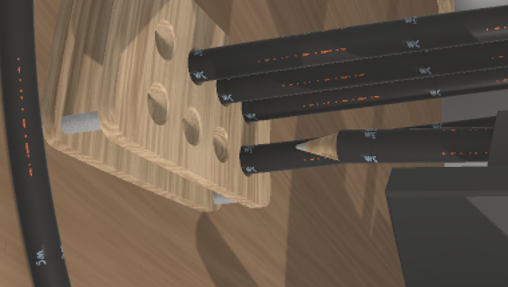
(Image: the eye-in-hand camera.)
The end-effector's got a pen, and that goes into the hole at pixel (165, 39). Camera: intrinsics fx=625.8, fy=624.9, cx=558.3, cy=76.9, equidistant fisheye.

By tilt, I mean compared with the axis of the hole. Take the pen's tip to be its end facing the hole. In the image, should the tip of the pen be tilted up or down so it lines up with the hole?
down
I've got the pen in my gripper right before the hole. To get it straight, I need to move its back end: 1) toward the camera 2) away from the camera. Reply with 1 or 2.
2
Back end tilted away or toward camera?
toward
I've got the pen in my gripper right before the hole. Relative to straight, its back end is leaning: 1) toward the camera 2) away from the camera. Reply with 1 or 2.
1
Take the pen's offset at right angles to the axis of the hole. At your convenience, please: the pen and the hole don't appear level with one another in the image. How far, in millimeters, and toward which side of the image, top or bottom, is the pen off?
Toward the bottom, 37.5 mm
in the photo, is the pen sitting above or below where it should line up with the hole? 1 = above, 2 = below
2
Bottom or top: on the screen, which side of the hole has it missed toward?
bottom
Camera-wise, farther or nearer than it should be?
Farther
